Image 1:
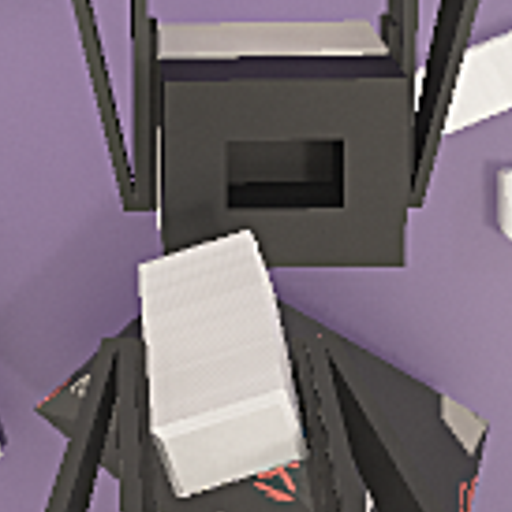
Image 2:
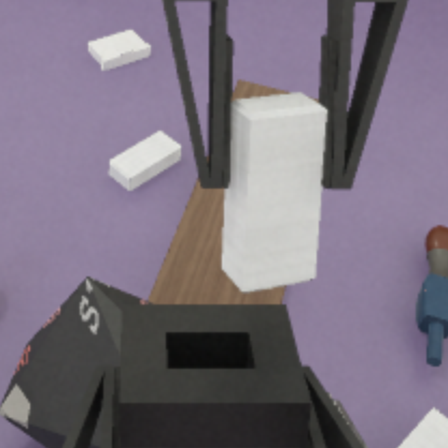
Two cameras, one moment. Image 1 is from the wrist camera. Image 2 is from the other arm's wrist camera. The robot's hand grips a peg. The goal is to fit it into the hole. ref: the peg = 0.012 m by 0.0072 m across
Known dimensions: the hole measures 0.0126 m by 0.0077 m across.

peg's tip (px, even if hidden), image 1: [205, 272]
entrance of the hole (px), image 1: [285, 174]
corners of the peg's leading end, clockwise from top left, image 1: [148, 265], [244, 234], [262, 280], [166, 310]
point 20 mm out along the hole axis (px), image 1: [315, 253]
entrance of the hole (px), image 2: [209, 349]
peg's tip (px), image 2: [267, 277]
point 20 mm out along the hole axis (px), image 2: [214, 234]
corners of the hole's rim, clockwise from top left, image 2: [165, 332], [248, 332], [255, 368], [167, 368]
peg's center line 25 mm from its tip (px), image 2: [276, 124]
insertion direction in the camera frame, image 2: [0.00, 0.93, 0.38]
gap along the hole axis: 7 mm
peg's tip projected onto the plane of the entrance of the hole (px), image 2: [264, 315]
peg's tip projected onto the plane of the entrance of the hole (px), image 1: [199, 243]
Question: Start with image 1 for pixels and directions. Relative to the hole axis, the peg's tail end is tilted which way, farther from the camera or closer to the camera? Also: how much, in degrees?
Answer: farther, 5 degrees
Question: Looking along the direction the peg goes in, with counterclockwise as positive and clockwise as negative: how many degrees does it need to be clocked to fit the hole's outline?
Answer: -19°
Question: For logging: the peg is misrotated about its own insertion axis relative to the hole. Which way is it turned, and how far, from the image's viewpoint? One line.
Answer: counterclockwise 19 degrees
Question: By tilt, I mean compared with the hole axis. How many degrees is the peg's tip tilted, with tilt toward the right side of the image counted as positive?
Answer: 2°
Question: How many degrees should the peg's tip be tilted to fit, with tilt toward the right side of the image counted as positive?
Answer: -2°
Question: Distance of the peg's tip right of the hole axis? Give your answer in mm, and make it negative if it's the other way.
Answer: -11
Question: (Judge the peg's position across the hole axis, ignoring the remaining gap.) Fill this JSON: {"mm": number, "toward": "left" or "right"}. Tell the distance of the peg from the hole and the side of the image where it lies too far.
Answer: {"mm": 11, "toward": "left"}
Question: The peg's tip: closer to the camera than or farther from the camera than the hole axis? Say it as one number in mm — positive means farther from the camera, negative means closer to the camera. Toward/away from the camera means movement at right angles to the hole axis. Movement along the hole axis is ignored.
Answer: 5
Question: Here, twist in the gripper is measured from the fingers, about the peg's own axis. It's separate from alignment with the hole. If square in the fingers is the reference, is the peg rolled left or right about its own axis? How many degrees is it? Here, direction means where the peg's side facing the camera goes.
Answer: left, 19 degrees
